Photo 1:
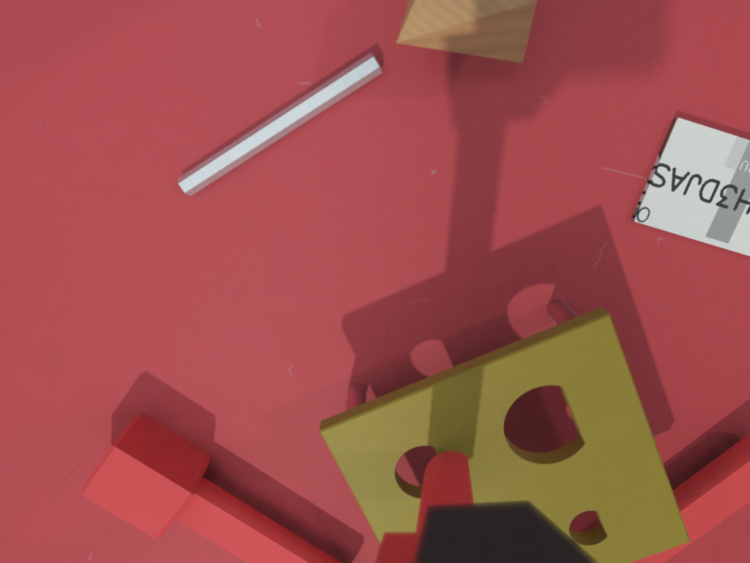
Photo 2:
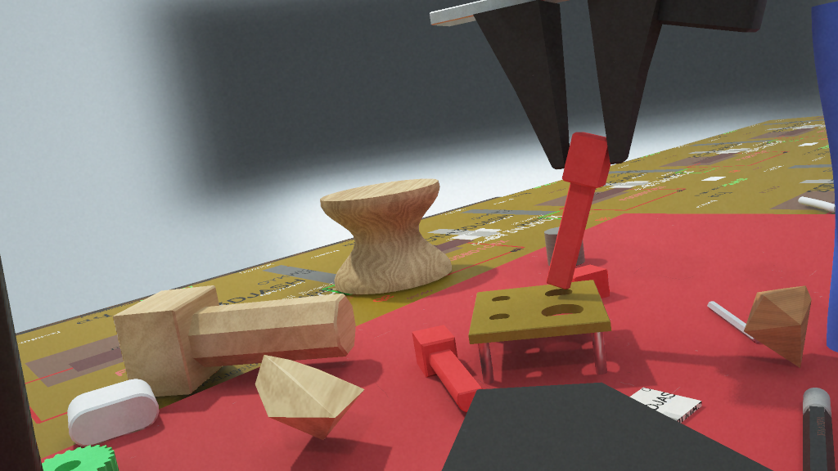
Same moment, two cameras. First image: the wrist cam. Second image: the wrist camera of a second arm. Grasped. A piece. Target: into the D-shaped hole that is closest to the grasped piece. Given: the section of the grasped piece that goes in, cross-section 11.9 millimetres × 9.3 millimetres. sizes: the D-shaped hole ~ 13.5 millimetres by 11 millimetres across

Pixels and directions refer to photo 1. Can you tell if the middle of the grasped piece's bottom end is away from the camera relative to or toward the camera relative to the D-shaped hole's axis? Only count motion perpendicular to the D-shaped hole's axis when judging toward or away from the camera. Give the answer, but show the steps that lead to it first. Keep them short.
Photo 1: tip at (452, 478), D-shaped hole at (425, 472)
Photo 2: tip at (557, 285), D-shaped hole at (558, 292)
Let g be the gap along the axis, d the offset away from photo 1's camera, and s the offset to the right in photo 1
s ≈ 5.6 mm
In photo 1 it looks 1.8 mm out along the axis: 0.56 g + 0.83 d - 0.03 s = 1.8
In photo 2 it looks 3.6 mm out along the axis: 0.96 g + 0.06 d - 0.28 s = 3.6
Solving: g = 5.5 mm, d = -1.3 mm
So: toward
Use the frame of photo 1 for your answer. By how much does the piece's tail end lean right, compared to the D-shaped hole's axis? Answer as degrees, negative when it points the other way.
-4
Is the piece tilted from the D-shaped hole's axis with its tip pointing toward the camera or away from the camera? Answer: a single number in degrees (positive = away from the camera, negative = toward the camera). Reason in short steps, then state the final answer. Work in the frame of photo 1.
If it were straight, the piece would be seen about 35° from end-on
It's seen about 16° from end-on
Its tail end leans 35 - 16 = 19° toward the camera, so its tip points away from the camera
So: +19
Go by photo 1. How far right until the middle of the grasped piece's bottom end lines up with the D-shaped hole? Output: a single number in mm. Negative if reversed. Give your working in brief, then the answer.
Tip at (452, 478), D-shaped hole at (425, 472)
Gap along the axis ≈ 5.5 mm
Pushed straight in, it lands at (449, 463)
Its miss has a component of 25.4 px right
Scale that way ≈ 4.56 px/mm
Offset = 25.4 / 4.56 = 5.6 mm
So: -5.6
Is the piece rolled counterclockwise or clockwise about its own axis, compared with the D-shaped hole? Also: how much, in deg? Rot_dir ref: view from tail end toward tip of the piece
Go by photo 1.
clockwise, 20°
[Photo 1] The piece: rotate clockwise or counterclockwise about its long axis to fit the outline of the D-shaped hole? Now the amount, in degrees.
counterclockwise, 20°
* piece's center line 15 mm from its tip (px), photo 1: (453, 502)
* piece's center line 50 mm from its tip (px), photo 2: (582, 185)
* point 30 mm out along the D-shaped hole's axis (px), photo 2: (551, 233)
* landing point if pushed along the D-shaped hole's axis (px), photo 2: (559, 296)
